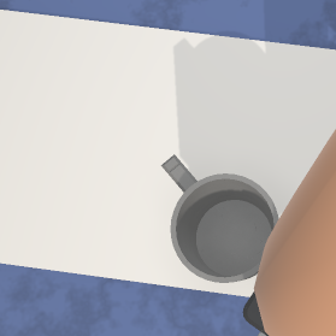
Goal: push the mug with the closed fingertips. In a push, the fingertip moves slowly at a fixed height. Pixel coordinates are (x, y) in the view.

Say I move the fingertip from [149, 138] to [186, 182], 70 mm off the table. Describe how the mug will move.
It slides along with almost no turn.
